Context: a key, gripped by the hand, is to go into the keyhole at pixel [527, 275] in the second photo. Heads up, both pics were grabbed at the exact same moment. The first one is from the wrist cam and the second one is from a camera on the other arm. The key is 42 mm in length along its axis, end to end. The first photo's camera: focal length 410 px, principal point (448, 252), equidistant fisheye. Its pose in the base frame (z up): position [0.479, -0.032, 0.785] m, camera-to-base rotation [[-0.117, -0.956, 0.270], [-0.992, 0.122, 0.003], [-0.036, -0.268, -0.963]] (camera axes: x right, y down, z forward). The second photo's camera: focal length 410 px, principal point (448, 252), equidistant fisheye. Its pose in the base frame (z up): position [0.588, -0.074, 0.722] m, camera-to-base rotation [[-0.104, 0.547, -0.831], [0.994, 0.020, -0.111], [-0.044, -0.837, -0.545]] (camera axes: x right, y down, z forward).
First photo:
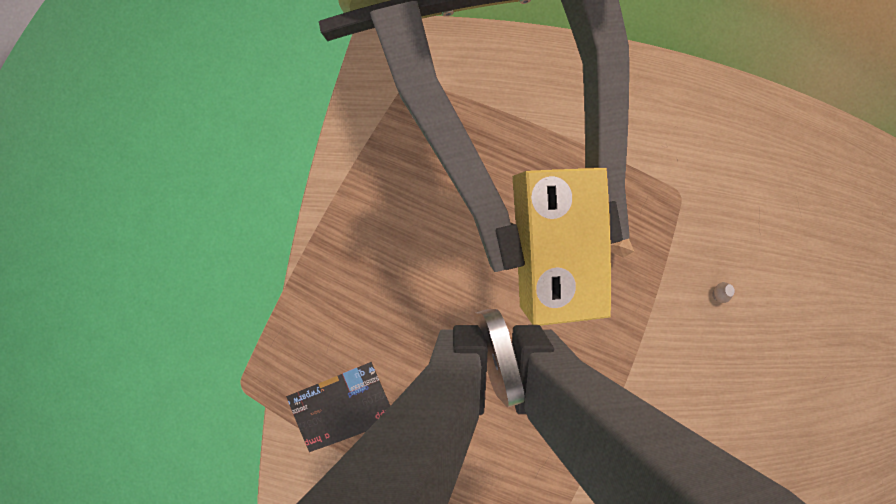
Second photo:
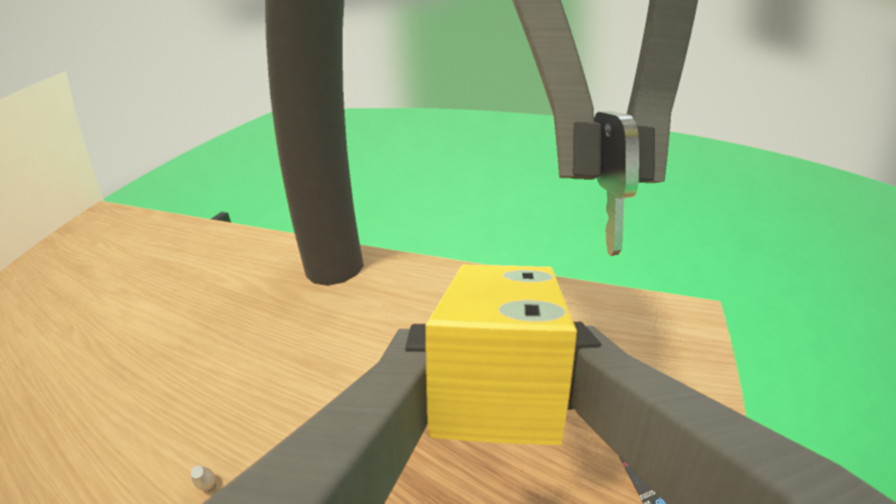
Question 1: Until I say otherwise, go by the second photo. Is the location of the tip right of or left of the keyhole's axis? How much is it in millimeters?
right, 24.1 mm
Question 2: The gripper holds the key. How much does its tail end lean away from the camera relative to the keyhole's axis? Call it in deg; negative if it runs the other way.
-15
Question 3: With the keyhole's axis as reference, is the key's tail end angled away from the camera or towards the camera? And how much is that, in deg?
towards, 15°
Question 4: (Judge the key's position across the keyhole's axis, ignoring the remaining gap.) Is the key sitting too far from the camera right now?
Yes
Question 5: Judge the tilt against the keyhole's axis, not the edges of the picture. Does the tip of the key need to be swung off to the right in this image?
No.
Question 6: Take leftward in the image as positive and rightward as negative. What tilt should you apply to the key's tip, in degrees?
3°
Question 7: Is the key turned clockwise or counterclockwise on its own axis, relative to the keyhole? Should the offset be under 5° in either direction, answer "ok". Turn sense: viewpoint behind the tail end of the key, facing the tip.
counterclockwise
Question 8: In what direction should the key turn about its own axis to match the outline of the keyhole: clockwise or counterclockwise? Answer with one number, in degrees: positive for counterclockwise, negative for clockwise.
-10
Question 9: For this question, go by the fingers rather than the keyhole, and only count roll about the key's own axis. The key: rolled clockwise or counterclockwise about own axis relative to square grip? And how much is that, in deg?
counterclockwise, 16°
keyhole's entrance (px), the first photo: (556, 288)
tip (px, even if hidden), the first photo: (478, 344)
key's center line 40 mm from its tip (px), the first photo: (505, 360)
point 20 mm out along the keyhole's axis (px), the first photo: (575, 302)
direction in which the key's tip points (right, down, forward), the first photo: [-0.08, 0.13, 0.99]
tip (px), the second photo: (612, 254)
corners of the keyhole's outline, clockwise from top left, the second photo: (521, 272), (533, 272), (534, 279), (522, 279)
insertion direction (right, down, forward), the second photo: [0.00, 0.98, 0.18]
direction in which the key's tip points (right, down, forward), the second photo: [0.12, 0.91, 0.40]
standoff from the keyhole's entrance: 3.8 mm
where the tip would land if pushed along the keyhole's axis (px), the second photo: (612, 266)
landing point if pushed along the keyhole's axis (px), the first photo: (477, 340)
